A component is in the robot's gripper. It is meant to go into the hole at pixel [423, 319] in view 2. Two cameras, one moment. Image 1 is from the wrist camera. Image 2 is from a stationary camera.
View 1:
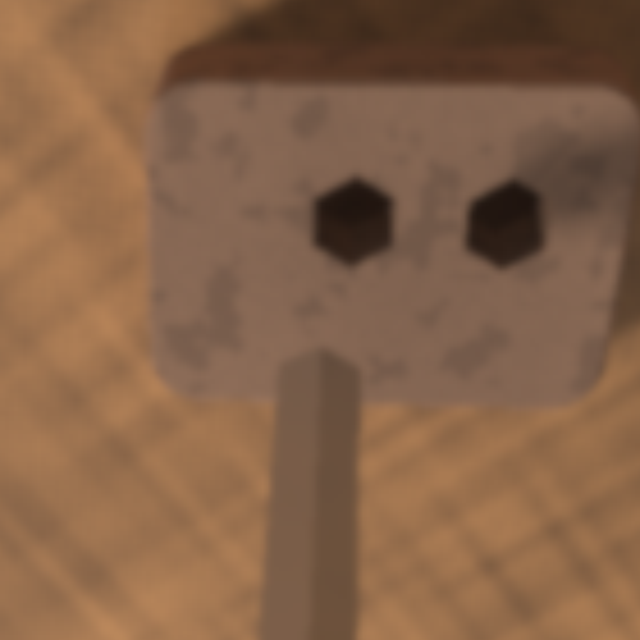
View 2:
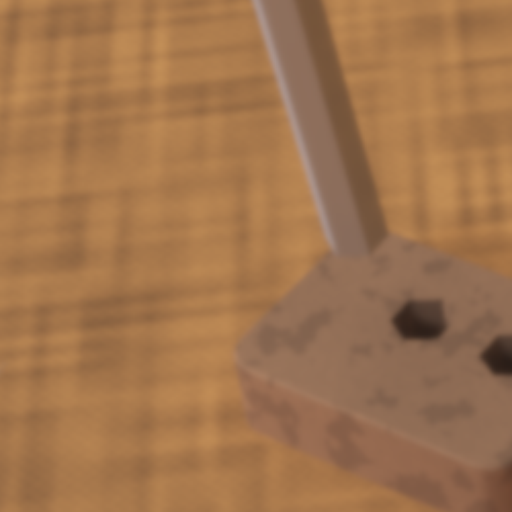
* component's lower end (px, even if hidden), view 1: (317, 382)
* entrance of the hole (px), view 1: (353, 222)
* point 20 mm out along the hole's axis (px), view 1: (353, 331)
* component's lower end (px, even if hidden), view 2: (358, 238)
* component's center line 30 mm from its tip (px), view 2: (299, 39)
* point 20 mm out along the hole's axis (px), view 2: (403, 182)
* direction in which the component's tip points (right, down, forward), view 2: [0.14, 0.70, 0.70]
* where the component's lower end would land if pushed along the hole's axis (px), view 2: (375, 345)
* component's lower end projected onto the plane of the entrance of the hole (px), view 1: (321, 294)

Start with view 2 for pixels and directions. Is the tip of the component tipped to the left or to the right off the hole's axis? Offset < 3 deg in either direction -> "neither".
right

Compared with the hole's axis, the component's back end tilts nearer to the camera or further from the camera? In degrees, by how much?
nearer, 6 deg

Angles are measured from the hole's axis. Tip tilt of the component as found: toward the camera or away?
As found, the tip is tilted 6° away from the camera.

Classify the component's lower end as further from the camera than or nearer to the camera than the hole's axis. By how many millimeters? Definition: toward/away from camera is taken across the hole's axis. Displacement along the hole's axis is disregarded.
nearer, 3 mm

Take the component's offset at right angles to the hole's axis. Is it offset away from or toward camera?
Toward

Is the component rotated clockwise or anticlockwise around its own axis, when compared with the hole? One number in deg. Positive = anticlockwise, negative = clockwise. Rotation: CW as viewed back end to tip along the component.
-2

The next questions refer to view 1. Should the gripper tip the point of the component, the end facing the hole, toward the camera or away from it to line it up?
Away from it

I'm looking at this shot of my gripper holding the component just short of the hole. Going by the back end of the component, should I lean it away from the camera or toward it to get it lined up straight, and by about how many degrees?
Toward the camera, 8°
